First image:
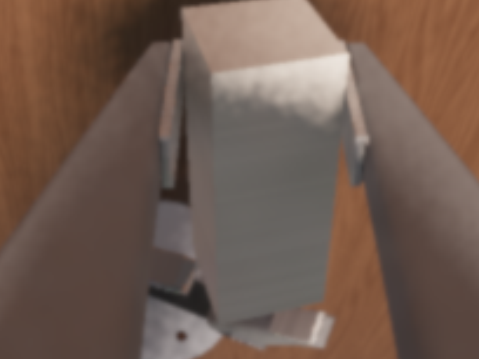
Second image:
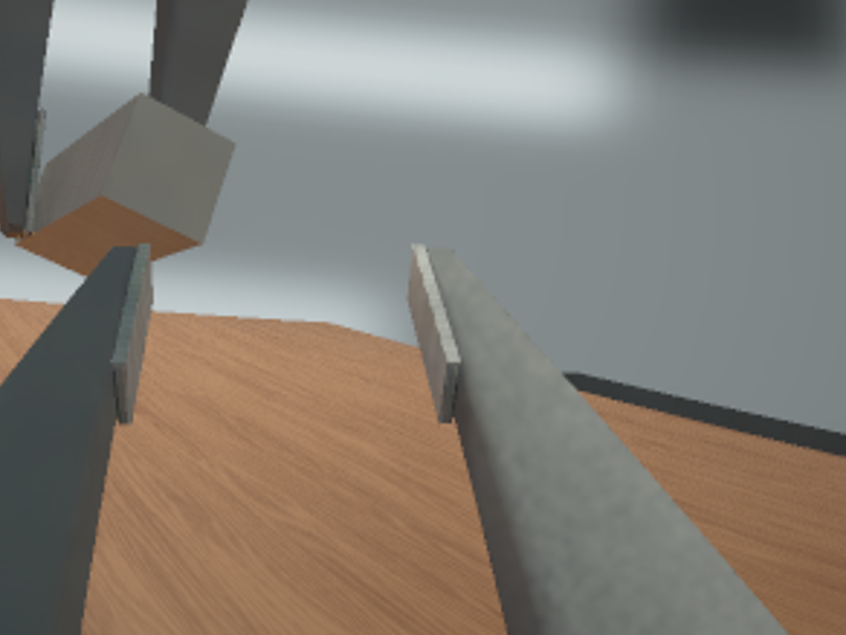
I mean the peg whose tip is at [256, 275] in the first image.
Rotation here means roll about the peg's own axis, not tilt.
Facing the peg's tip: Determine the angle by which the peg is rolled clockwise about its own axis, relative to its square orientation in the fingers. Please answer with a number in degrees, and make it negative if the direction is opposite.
+15

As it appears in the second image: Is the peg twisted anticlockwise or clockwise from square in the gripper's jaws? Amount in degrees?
15° clockwise

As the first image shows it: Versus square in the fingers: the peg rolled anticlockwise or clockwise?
Anticlockwise

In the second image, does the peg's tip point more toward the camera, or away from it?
Toward

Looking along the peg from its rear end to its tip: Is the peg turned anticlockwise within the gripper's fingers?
Yes
